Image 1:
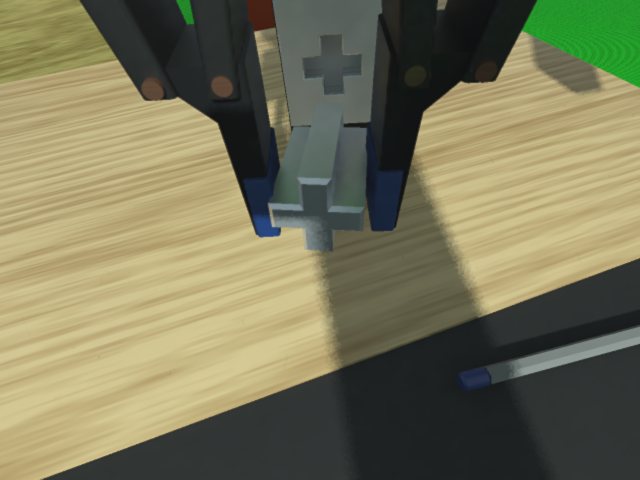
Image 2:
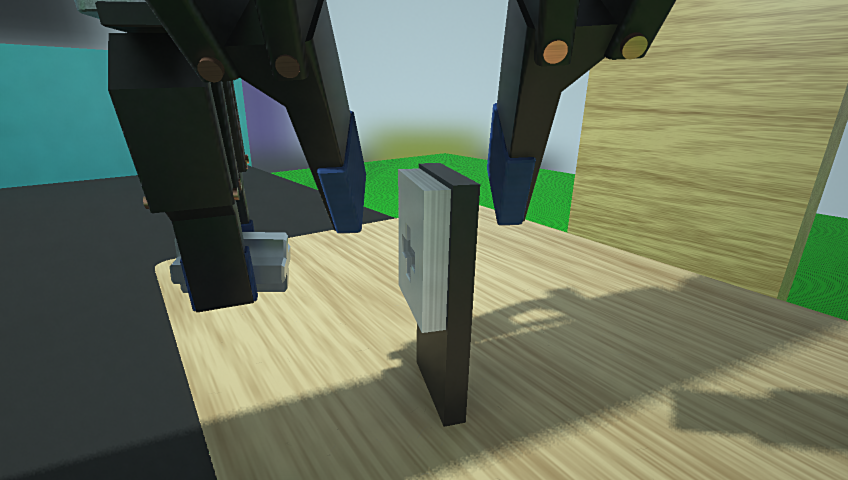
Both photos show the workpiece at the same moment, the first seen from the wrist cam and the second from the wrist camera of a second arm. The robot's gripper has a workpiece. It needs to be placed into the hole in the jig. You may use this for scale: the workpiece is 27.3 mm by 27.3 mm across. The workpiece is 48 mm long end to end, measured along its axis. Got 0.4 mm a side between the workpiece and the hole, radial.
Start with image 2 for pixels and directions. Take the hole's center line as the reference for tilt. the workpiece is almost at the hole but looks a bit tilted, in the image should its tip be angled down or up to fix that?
its tip should be angled up.

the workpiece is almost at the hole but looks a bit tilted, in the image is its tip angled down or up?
its tip is angled down.

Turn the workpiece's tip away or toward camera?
away
